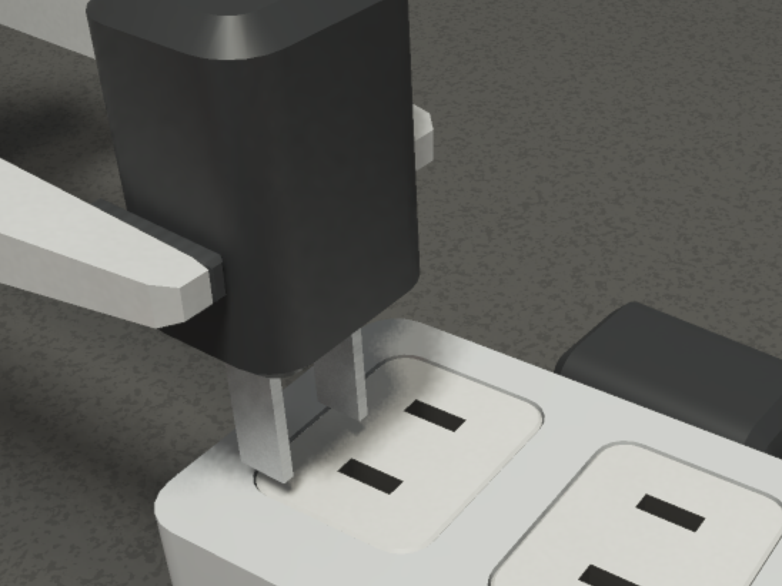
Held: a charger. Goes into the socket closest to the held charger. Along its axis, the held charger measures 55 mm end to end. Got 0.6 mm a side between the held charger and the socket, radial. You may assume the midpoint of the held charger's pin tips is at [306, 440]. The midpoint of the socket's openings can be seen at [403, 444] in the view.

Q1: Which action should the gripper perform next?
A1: Move the charger 10.9 mm right and 0.7 mm away from the camera. Then slide it straight in.
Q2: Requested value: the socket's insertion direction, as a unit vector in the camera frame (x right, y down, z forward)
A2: [-0.02, 0.79, 0.61]
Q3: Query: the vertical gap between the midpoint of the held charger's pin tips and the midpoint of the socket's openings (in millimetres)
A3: 3.0 mm
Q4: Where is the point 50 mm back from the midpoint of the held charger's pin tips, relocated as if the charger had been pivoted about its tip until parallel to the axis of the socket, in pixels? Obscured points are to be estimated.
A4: [248, 18]
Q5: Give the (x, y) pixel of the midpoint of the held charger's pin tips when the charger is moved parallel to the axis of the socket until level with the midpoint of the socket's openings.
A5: [309, 459]
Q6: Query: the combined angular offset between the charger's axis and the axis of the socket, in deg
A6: 1°
